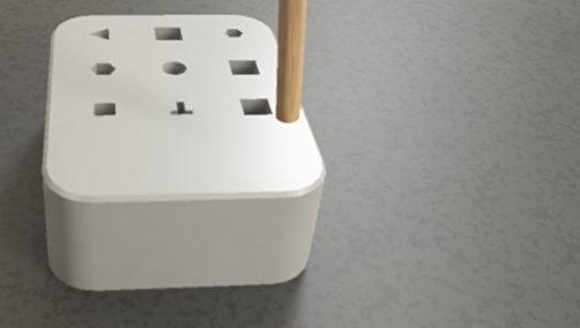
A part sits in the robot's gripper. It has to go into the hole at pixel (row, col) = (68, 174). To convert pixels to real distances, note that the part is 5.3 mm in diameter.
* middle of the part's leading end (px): x=287, y=118
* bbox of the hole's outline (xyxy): [161, 61, 186, 74]
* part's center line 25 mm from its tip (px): x=292, y=8
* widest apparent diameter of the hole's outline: 25 px
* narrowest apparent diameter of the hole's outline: 13 px
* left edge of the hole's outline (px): x=161, y=66
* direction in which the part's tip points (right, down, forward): [0.05, 0.84, 0.53]
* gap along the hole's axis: 11.9 mm
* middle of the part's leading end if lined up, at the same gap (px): x=176, y=27
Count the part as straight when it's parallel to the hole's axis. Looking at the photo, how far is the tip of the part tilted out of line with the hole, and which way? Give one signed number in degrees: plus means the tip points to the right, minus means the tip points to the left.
5°
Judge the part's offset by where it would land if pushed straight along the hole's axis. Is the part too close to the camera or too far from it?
Too close
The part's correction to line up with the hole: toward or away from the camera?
Away
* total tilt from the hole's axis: 7 degrees
